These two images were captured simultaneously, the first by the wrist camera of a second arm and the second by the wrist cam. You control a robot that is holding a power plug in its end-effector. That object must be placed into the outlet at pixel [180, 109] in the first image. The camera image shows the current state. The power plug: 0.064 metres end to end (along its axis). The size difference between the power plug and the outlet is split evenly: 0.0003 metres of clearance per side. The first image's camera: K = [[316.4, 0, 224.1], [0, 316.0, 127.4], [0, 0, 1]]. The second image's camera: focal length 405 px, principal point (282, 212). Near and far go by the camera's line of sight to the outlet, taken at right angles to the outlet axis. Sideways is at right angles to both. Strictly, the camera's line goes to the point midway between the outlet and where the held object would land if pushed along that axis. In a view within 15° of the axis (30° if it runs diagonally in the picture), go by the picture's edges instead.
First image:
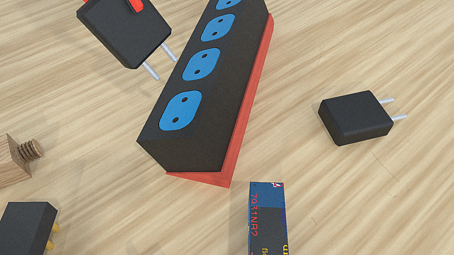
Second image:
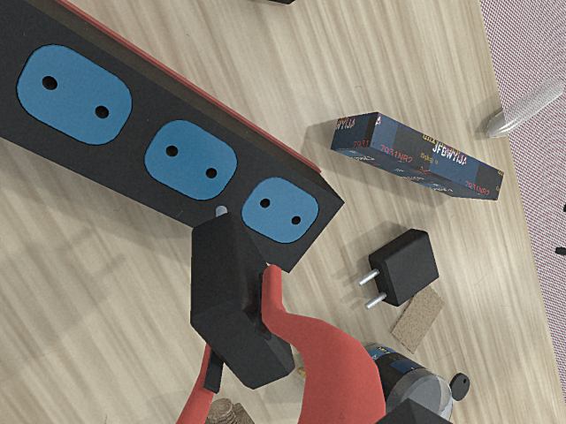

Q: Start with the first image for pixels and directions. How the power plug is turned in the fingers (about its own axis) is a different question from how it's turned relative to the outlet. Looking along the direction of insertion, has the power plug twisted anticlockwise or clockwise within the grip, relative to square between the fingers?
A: clockwise
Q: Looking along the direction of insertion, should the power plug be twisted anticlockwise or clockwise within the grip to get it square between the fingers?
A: anticlockwise
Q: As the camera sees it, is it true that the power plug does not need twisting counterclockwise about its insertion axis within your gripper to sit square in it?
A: No
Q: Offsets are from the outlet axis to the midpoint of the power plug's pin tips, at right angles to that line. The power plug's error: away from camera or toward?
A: Away from the camera.
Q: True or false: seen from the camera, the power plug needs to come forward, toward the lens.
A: True
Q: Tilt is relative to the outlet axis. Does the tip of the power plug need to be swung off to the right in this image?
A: No.
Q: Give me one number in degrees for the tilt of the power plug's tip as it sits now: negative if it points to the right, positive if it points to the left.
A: -5°
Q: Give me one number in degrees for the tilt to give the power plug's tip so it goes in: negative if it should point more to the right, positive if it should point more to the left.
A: +5°
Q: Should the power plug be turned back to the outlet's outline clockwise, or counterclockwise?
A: counterclockwise
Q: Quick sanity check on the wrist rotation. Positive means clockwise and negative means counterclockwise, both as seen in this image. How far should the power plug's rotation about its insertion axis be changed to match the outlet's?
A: -29°
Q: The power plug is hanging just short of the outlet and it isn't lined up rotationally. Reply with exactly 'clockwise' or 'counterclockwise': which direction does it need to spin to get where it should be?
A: counterclockwise
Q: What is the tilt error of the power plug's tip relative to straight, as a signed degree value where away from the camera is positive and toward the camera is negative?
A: -5°
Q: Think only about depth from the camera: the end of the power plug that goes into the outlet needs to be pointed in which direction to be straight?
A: Away from the camera
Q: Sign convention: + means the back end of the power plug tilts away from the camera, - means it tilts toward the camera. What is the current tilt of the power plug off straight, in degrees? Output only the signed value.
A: +5
